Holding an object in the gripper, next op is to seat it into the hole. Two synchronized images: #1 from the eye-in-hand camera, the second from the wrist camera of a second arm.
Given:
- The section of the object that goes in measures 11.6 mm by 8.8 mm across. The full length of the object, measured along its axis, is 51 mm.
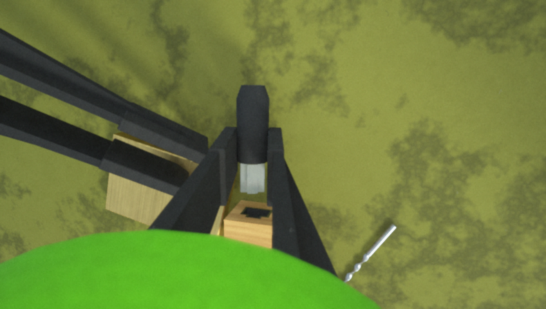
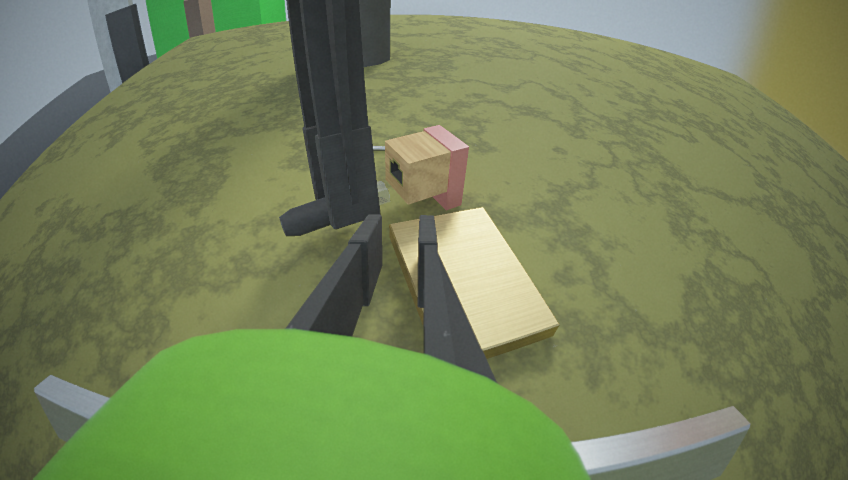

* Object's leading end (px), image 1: (252, 190)
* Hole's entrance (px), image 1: (256, 212)
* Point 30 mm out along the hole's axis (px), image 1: (257, 152)
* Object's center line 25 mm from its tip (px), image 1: (252, 141)
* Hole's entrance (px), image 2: (396, 172)
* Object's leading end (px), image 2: (384, 192)
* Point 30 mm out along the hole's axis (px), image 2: (339, 190)
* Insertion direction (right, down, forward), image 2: [0.86, -0.33, 0.40]
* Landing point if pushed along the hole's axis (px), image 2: (400, 187)
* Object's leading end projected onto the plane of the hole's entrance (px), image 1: (252, 206)

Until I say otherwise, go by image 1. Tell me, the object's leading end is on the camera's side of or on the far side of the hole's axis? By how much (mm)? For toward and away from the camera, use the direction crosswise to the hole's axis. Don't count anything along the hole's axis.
7.3 mm to the far side

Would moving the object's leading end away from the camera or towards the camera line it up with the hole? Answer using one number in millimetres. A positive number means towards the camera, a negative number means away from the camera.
7.3

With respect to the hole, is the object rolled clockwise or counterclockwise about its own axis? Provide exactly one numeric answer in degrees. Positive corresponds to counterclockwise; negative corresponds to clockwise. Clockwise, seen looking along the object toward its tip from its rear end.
18

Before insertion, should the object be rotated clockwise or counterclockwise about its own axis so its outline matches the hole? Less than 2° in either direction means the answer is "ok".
Clockwise
